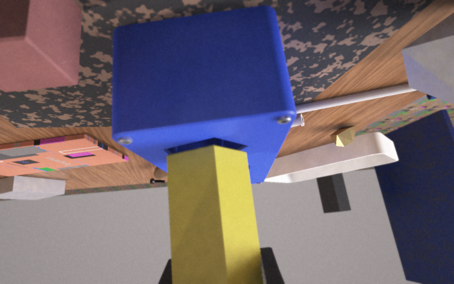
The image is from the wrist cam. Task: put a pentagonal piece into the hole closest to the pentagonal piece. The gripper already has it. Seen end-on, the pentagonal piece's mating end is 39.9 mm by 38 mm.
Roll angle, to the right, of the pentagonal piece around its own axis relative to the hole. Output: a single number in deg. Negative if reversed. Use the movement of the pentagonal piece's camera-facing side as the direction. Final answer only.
0
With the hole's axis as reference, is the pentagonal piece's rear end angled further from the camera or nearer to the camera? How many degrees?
0°
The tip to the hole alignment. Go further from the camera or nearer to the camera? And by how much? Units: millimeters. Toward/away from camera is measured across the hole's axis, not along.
0.3 mm further
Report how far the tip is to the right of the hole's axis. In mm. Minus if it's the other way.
-0.1
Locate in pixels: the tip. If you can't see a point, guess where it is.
x=205, y=156
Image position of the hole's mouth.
x=205, y=151
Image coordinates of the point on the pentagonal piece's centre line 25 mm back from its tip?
x=210, y=205
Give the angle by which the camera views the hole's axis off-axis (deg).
75
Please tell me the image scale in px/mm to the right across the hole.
1.9
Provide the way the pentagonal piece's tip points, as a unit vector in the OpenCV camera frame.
[-0.11, -0.95, 0.29]
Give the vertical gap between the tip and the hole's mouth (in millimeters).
2.6
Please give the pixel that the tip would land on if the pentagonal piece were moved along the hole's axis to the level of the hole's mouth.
x=205, y=151
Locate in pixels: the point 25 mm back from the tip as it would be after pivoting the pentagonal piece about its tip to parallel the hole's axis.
x=210, y=205
